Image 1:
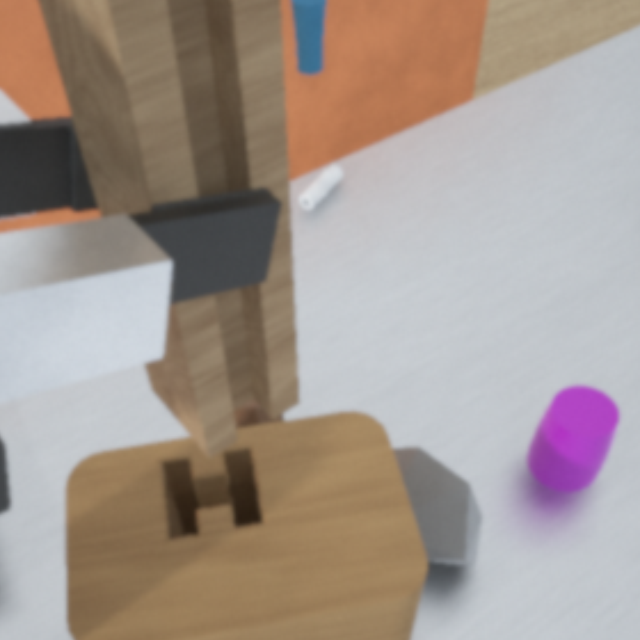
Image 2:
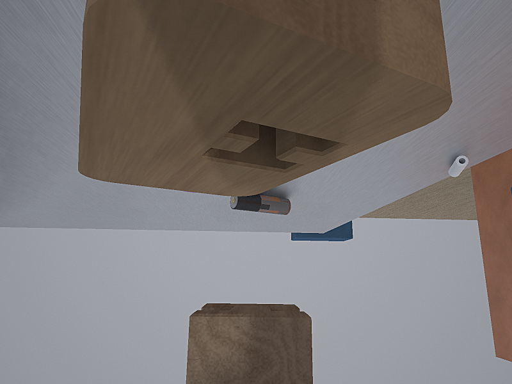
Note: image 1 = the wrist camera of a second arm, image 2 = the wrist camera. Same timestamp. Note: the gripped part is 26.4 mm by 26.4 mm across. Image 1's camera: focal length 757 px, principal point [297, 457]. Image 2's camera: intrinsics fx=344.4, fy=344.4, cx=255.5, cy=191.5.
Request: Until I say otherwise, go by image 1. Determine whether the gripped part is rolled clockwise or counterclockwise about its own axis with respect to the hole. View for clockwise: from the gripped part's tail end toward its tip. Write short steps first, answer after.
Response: Across its tip, its midline runs from [181, 423] to [266, 374]
Matched to the hole, that would run from [174, 406] to [275, 390]
So it's rolled about 26° counterclockwise
So: counterclockwise
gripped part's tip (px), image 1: [225, 398]
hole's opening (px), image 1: [210, 490]
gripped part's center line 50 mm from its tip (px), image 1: [196, 232]
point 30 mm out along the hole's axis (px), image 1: [196, 426]
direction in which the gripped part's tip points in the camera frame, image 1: [0.03, 0.58, 0.82]
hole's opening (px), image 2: [268, 152]
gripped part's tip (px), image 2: [250, 308]
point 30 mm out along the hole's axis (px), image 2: [267, 271]
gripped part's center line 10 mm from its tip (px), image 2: [250, 350]
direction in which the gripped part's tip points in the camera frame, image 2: [0.01, -0.97, 0.23]
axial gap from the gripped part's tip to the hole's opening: 39.2 mm
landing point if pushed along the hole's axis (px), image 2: [253, 161]
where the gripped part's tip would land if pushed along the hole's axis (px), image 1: [240, 485]
